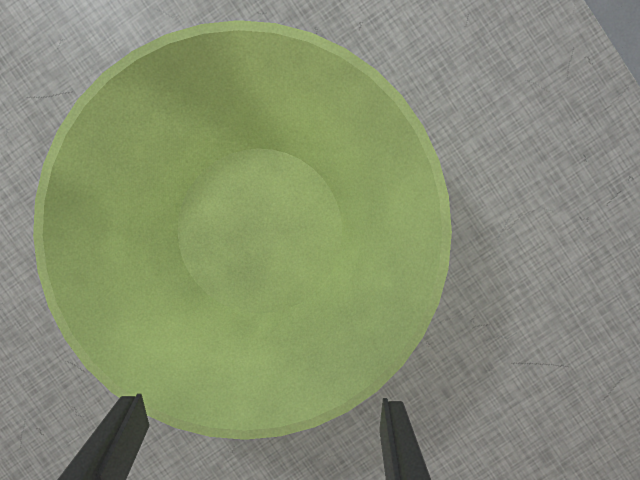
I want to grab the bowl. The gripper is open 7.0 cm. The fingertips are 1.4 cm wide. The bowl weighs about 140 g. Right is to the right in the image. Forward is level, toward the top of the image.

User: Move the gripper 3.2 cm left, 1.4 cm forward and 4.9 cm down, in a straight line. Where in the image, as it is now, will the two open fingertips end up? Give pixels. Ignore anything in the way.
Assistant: (118, 323) and (288, 326)

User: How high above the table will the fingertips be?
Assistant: 3.0 cm

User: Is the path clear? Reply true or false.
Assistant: false

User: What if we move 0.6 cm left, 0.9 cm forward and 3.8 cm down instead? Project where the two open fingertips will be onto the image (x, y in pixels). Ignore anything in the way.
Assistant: (171, 342) and (351, 346)

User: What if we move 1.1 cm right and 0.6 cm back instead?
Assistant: (182, 428) and (417, 432)
